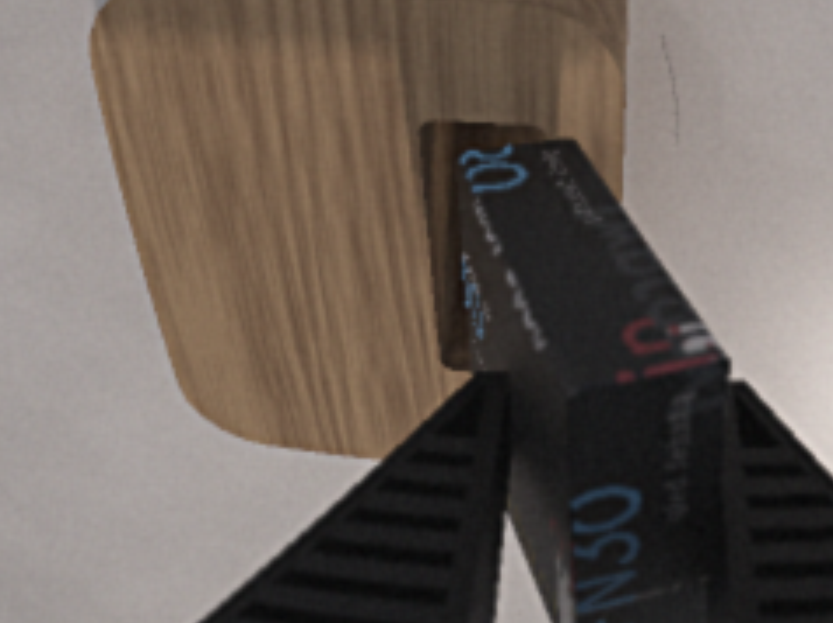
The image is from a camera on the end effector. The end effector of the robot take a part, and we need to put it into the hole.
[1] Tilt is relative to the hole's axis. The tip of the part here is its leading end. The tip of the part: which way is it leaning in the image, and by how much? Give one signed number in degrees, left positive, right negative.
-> 19°

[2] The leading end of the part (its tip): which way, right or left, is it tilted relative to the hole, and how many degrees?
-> Left, 19°

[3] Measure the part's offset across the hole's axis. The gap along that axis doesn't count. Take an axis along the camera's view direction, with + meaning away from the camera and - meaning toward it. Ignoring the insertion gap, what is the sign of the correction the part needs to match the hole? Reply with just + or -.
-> +

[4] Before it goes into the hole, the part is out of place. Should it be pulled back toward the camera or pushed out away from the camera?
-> Pushed out

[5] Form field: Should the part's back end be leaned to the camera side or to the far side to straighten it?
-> The back end should be leaned 11° to the far side.

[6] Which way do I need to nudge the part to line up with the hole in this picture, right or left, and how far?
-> Left, 5 mm

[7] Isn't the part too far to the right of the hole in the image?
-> Yes
